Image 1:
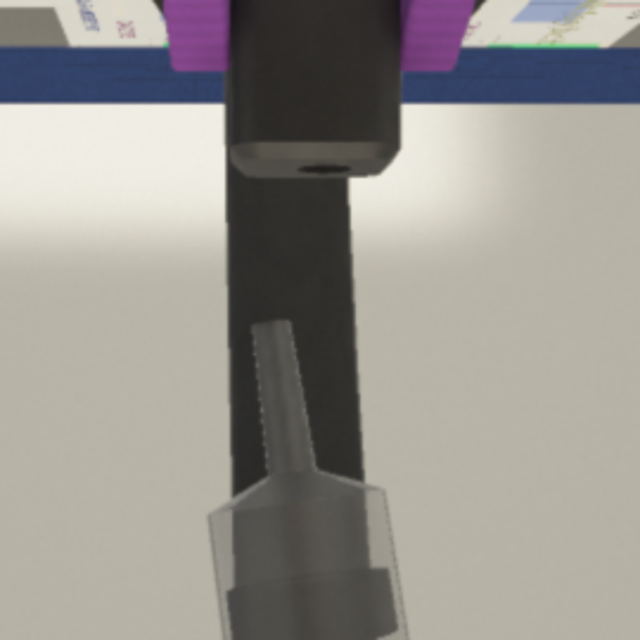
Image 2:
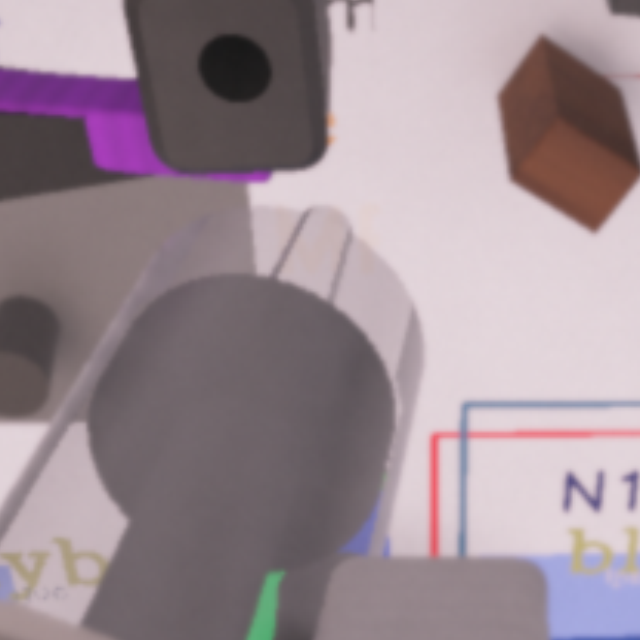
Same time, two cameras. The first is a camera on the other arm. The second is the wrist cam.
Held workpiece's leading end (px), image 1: (271, 324)
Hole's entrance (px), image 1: (324, 169)
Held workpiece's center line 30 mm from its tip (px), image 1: (310, 604)
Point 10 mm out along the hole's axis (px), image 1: (324, 262)
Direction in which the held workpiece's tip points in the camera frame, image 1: [-0.14, -0.96, 0.24]
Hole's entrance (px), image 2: (235, 69)
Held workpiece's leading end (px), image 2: (325, 230)
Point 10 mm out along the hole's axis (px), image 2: (227, 126)
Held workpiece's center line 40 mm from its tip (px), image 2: (213, 512)
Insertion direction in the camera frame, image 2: [-0.12, -0.69, 0.72]
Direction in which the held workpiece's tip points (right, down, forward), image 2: [0.00, -0.58, 0.81]
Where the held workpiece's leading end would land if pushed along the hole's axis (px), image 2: (328, 131)
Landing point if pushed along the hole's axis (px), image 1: (270, 179)

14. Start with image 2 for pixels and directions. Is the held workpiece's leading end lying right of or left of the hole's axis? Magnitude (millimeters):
Right, 8 mm

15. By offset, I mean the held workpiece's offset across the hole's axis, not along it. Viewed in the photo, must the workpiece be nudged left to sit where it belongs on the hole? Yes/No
Yes

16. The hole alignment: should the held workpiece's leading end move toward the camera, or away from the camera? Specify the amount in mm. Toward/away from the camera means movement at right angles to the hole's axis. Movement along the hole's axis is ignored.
Toward, 4 mm

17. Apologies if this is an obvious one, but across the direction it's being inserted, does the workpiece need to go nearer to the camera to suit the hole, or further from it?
nearer

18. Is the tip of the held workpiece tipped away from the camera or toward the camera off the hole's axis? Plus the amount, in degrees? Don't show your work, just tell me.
Away, 6°

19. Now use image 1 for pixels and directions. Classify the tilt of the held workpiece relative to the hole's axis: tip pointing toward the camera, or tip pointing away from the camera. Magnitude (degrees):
Away, 7°

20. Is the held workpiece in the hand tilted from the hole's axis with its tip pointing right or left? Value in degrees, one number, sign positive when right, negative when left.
-8
